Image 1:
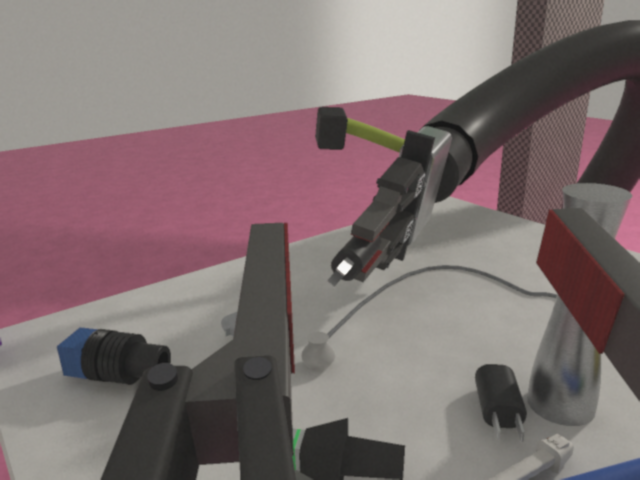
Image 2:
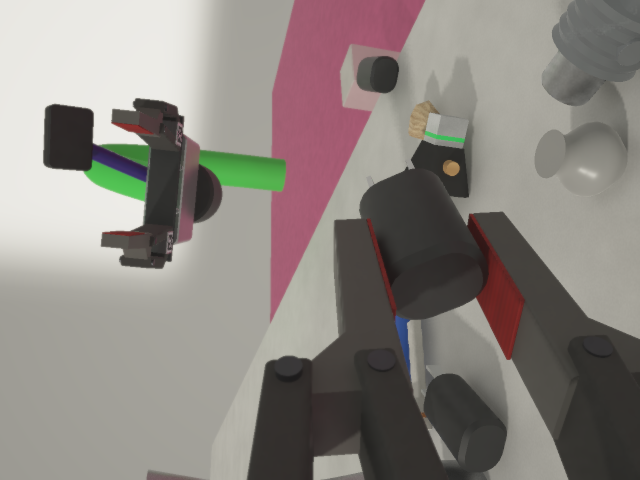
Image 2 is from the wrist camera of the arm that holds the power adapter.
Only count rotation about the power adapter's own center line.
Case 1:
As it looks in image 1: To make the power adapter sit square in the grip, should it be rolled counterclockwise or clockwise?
counterclockwise

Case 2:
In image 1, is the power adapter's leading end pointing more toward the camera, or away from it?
toward

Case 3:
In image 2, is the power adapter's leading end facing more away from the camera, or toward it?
away
